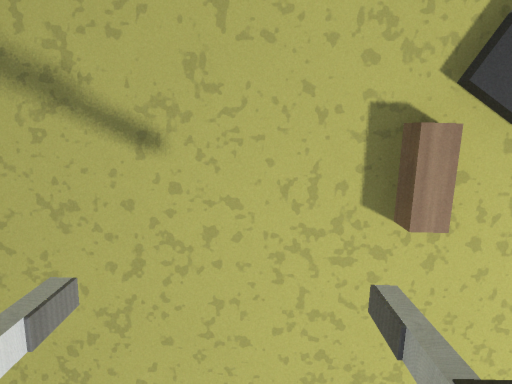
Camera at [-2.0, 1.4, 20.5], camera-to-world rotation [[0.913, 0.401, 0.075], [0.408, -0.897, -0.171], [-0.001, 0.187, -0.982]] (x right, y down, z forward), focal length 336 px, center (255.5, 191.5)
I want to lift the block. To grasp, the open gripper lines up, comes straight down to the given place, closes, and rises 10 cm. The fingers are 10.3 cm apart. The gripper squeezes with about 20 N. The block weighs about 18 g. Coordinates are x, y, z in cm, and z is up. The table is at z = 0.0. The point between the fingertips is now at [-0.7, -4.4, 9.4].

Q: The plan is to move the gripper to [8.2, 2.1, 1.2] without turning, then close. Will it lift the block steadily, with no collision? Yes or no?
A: Yes

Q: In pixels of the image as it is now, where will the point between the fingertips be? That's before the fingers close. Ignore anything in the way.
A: [420, 189]

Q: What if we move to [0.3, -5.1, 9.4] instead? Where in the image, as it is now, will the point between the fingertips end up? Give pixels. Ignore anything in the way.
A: [242, 323]

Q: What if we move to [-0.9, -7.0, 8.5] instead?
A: [195, 337]
